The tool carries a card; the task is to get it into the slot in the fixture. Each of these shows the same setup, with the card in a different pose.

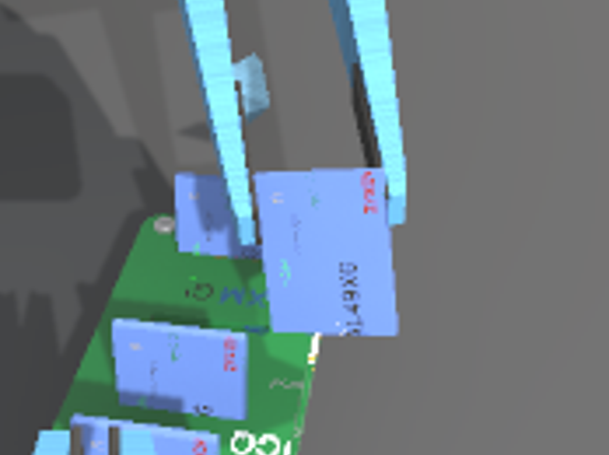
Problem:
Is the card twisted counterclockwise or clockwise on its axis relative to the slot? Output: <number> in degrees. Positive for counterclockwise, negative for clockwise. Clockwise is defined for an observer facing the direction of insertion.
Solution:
-9

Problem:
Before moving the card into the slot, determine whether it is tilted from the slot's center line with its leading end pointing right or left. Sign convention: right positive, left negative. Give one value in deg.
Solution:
+8

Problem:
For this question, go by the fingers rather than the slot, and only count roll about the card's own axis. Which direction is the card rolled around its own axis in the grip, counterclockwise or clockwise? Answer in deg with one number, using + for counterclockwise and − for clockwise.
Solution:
-23

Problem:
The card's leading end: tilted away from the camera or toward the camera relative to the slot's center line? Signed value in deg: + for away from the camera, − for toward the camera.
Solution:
-16
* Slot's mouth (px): [208, 323]
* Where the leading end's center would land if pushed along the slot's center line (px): [332, 357]

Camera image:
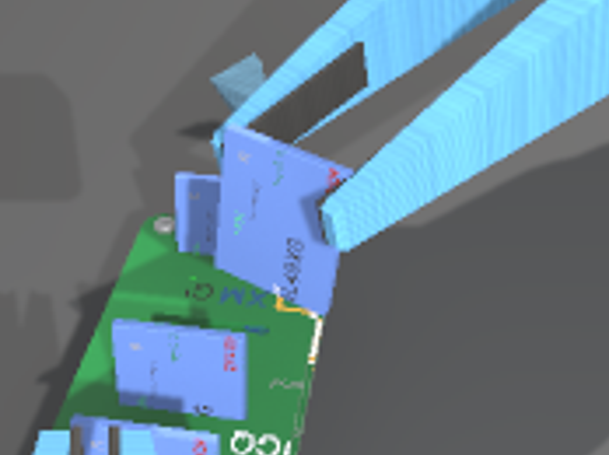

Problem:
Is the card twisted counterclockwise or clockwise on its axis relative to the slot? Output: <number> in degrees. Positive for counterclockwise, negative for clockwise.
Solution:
-22

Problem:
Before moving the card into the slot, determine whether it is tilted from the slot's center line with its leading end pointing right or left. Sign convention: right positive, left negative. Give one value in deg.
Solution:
-4

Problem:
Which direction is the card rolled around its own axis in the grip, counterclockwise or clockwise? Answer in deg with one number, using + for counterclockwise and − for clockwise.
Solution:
+18

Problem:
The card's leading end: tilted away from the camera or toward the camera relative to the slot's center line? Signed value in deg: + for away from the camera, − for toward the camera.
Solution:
+4
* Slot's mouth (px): [208, 323]
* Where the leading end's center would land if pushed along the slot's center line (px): [269, 346]

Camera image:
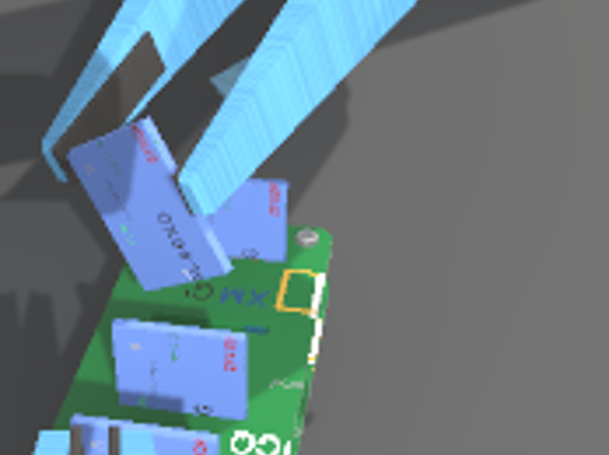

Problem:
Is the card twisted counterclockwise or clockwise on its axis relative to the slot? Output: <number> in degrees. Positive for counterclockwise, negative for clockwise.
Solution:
-24

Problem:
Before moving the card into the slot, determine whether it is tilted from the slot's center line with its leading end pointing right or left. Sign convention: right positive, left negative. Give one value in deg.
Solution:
+26

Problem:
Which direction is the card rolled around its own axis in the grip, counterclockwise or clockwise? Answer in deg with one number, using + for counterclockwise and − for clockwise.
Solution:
0

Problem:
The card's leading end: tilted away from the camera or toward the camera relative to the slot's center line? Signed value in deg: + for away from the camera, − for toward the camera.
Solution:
-20
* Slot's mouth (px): [208, 323]
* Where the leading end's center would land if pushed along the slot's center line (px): [190, 340]

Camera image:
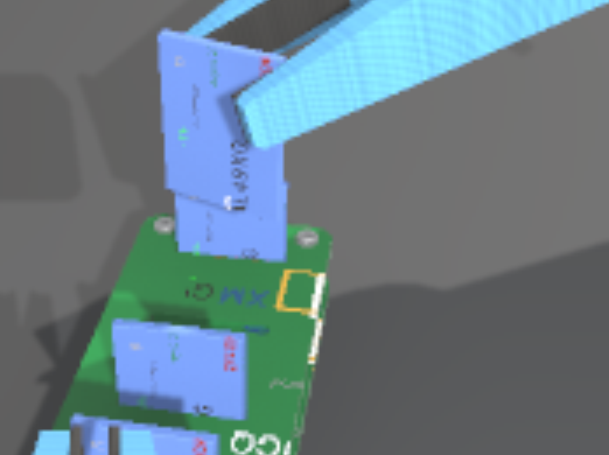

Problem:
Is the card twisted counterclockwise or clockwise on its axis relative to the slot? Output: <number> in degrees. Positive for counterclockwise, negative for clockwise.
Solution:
-20

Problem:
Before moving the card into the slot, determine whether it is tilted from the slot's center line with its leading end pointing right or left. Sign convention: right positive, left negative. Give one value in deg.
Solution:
0

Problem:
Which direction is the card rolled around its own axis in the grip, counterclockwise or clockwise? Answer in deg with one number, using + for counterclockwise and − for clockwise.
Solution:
+29

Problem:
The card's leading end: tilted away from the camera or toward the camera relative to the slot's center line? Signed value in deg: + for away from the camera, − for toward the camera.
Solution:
0
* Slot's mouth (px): [208, 323]
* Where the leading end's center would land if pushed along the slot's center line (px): [225, 321]

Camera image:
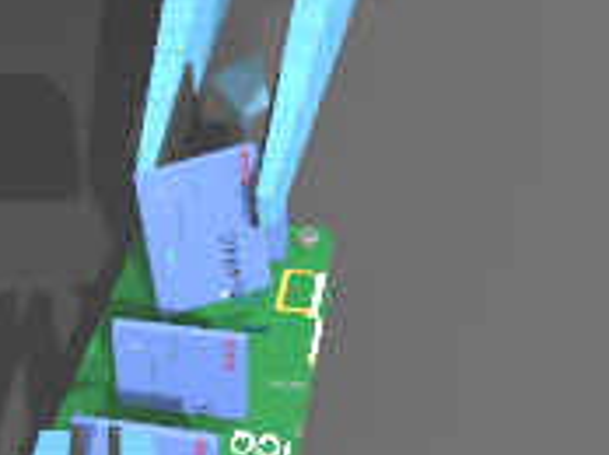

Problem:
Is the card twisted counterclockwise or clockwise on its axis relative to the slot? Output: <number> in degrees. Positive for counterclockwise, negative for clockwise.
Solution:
+30

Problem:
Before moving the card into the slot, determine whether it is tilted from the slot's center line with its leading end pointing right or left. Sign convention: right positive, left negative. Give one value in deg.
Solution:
+6

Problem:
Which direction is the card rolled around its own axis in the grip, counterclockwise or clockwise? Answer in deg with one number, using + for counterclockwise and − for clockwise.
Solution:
+30

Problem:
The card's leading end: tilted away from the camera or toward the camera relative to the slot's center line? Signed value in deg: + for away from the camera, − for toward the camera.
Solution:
-5
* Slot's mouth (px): [208, 323]
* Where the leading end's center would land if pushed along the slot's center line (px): [215, 314]

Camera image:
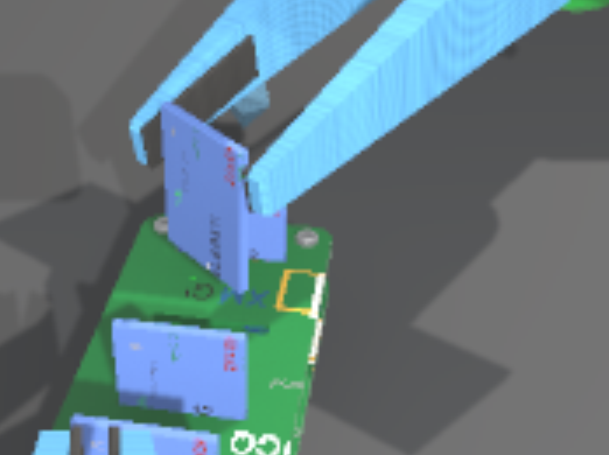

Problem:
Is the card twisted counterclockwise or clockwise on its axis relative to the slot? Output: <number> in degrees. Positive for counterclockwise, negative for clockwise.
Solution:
-41

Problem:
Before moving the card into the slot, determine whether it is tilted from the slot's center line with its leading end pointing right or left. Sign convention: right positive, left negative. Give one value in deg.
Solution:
0

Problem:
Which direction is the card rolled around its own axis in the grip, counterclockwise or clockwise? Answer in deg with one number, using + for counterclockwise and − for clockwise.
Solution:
-13

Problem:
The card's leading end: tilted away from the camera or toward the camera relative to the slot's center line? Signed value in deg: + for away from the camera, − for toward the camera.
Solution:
+1
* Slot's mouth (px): [208, 323]
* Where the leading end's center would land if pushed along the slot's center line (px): [208, 306]

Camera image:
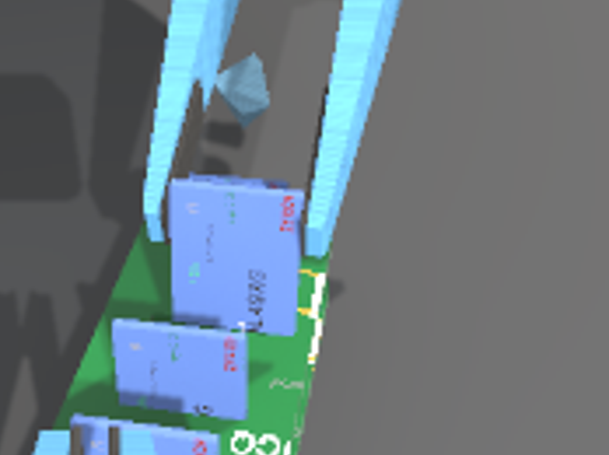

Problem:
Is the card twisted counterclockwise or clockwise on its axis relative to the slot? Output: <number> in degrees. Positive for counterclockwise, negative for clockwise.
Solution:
0

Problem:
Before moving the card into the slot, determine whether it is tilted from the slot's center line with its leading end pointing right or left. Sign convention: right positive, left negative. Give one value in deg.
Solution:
-1

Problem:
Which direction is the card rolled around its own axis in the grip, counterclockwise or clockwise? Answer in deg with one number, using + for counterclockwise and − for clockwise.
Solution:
0

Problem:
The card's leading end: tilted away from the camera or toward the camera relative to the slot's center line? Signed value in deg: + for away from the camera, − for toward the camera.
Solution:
0
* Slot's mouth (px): [208, 323]
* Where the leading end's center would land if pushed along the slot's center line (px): [233, 346]
